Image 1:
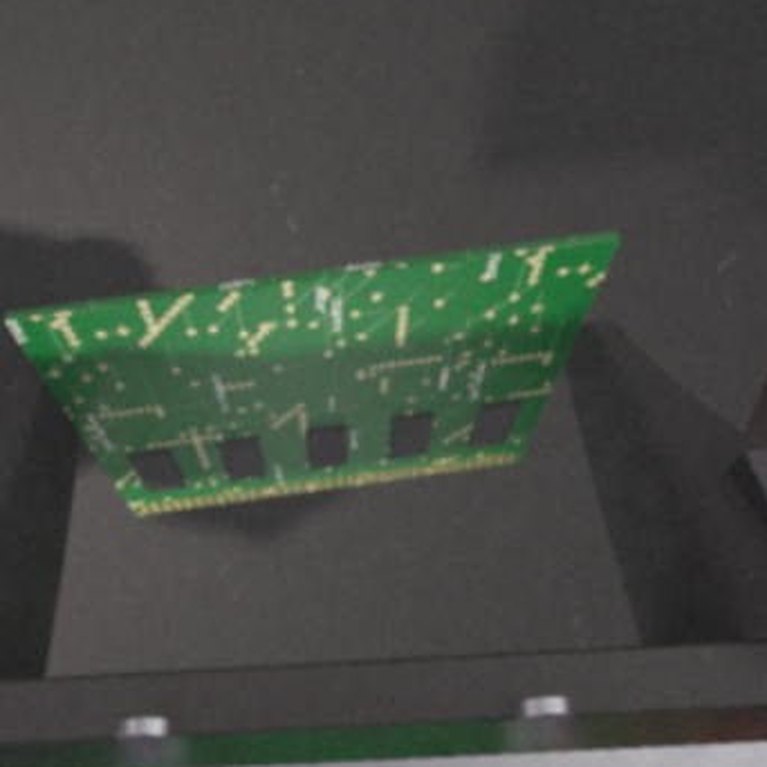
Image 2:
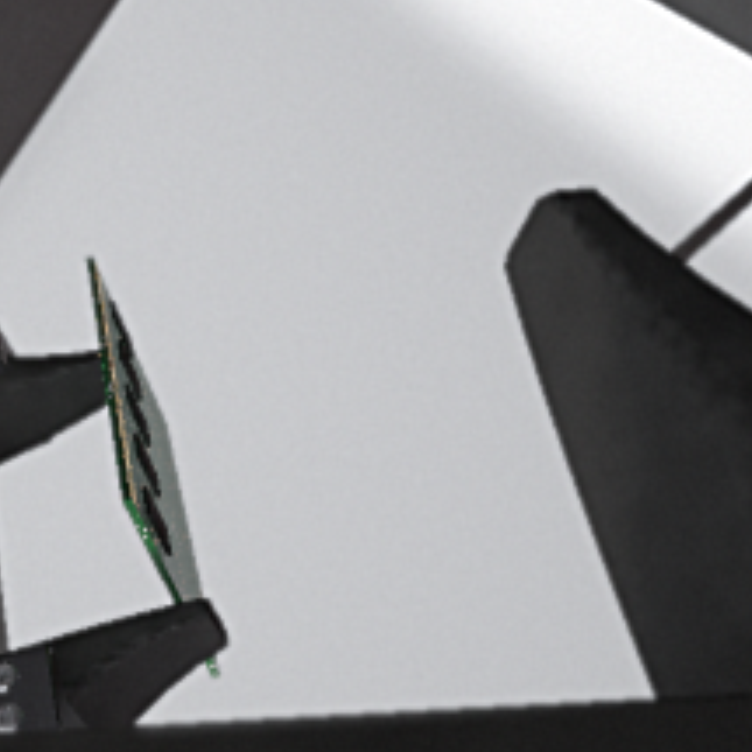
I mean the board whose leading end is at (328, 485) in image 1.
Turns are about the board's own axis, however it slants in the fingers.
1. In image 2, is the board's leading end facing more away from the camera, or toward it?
toward
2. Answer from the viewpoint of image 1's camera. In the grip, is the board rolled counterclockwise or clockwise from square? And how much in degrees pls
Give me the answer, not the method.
counterclockwise, 5°
